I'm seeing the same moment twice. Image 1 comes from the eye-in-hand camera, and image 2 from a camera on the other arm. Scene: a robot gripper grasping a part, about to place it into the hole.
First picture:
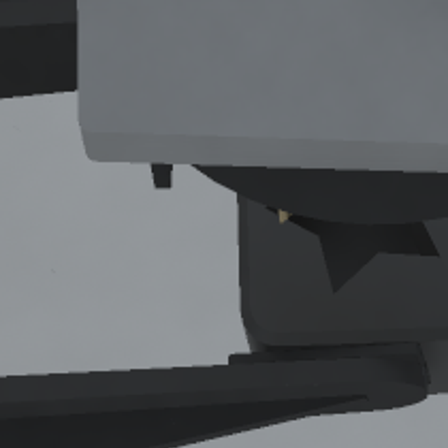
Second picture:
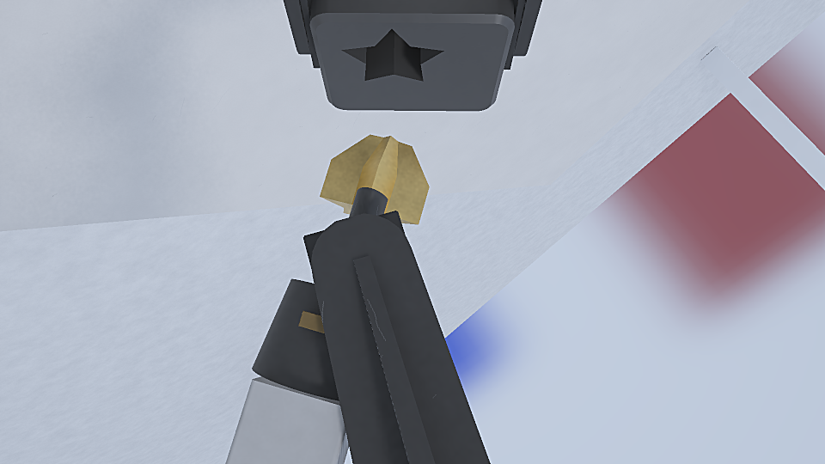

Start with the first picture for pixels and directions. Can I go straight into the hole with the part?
Not yet. Swing the part's tail end 7° left and 16° away from the camera, pivoting on its leading end. Shift the part 6.3 mm right. Then guide it straight in.

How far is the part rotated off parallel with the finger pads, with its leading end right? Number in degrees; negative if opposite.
-8
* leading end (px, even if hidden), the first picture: (305, 134)
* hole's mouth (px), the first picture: (360, 204)
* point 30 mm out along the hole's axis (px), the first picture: (359, 113)
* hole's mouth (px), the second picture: (393, 59)
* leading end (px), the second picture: (391, 142)
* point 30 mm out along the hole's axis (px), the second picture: (391, 178)
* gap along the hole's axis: 24.1 mm
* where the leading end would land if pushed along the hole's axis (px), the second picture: (392, 44)
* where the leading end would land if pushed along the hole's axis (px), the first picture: (311, 205)
